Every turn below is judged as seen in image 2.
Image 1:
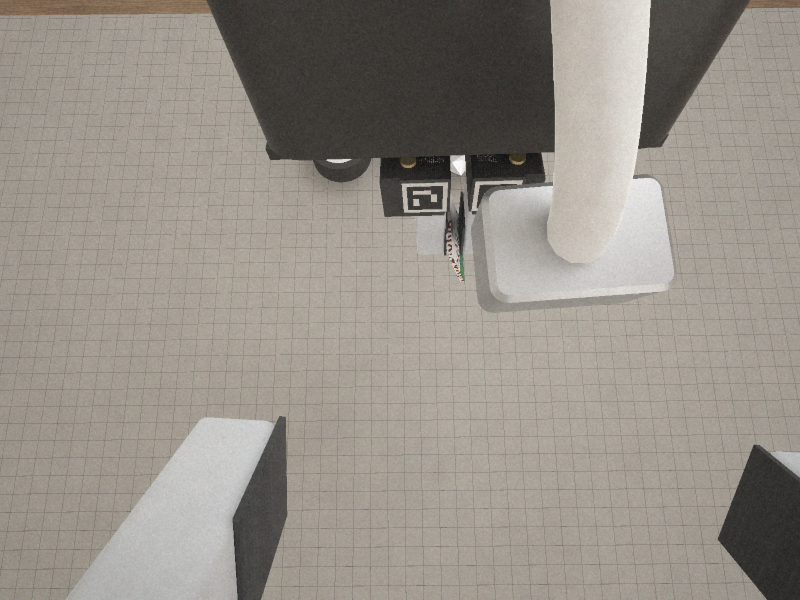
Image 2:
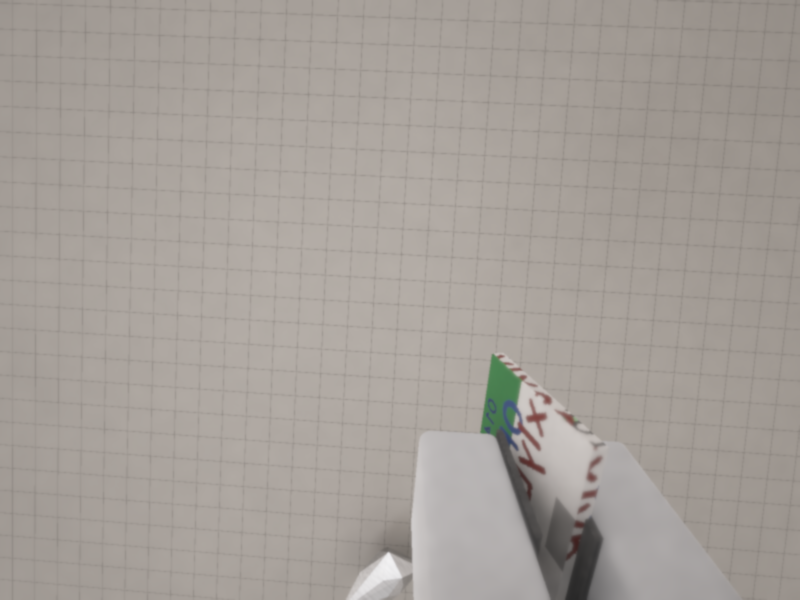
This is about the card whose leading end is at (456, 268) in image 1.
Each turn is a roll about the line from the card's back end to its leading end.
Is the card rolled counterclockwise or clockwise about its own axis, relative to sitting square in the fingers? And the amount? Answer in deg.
Counterclockwise, 15.6 degrees
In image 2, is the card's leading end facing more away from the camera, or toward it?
Toward
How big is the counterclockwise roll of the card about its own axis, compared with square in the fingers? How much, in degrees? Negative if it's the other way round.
15.6
